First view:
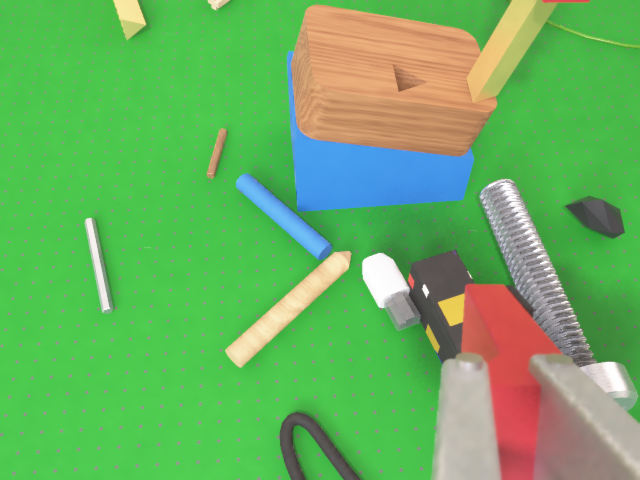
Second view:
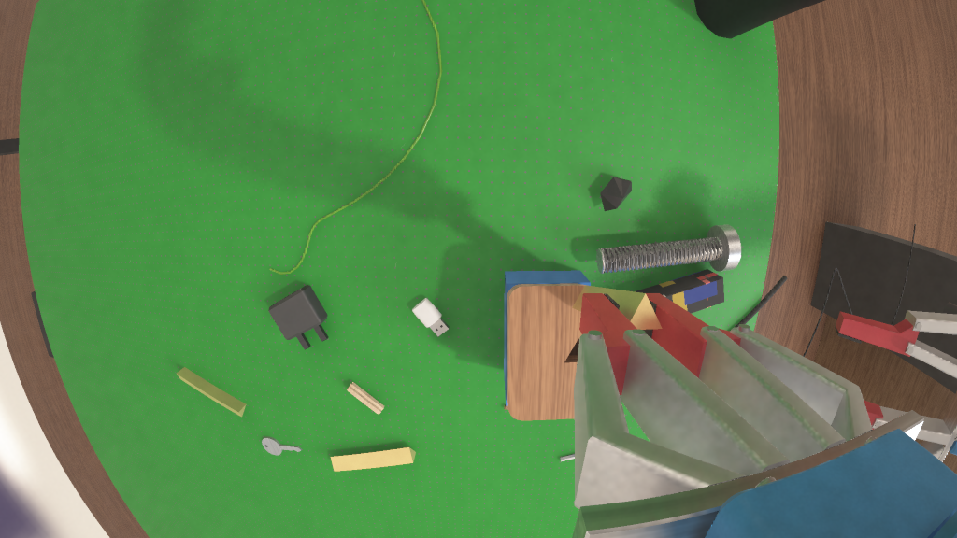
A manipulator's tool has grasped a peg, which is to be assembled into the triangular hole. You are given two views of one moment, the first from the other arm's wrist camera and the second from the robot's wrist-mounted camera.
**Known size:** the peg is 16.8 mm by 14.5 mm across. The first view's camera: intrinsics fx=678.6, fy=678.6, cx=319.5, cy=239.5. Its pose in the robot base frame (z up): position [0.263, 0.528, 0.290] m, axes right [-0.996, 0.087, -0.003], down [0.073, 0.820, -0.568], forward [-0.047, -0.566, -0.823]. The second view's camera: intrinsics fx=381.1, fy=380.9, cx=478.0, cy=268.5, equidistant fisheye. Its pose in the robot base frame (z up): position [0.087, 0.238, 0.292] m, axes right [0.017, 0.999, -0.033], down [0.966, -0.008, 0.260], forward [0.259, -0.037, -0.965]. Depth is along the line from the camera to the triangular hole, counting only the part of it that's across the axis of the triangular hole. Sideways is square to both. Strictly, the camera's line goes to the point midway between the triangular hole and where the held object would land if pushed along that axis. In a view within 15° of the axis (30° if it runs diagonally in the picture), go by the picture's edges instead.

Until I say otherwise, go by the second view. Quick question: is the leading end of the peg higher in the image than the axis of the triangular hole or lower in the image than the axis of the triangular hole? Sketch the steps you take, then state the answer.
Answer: Leading end at [584, 300], triangular hole at [578, 354]
Gap along the axis ≈ 1.6 mm
Pushed straight in, it lands at [584, 300]
Its miss has a component of 54.2 px toward the top of the picture
Scale that way ≈ 1.53 px/mm
Offset = 54.2 / 1.53 = 35.4 mm
=> higher
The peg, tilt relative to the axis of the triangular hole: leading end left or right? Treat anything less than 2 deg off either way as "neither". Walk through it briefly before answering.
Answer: Leading end at [584, 300]
50 mm back along its center line: [610, 307]
If it were straight, that would be at [607, 308]
The difference has a component of 2.1 px right
At about 1.83 px/mm, that's 2.1 / 1.83 = 1.1 mm
Its back end leans asin(1.1 / 50) = 1° that way, so its leading end points left
=> neither
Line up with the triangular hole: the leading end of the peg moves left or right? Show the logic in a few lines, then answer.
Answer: Leading end at [584, 300], triangular hole at [578, 354]
Gap along the axis ≈ 1.6 mm
Pushed straight in, it lands at [584, 300]
Its miss has a component of 4.5 px right
Scale that way ≈ 1.49 px/mm
Offset = 4.5 / 1.49 = 3.0 mm
=> left
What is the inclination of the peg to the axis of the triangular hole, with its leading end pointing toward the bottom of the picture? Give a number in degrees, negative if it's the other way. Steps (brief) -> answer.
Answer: Leading end at [584, 300]
50 mm back along its center line: [610, 307]
If it were straight, that would be at [607, 308]
The difference has a component of 0.7 px toward the top of the picture
At about 1.95 px/mm, that's 0.7 / 1.95 = 0.4 mm
Its back end leans asin(0.4 / 50) = 0° that way
=> 0
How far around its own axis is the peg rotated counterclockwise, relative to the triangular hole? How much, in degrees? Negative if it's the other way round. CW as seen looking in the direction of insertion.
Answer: -1
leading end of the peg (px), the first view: [479, 92]
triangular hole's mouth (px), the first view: [406, 79]
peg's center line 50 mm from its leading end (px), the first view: [533, 4]
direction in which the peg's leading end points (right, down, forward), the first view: [-0.26, 0.55, 0.79]
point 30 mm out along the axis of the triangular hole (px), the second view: [589, 365]
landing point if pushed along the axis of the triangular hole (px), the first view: [477, 94]
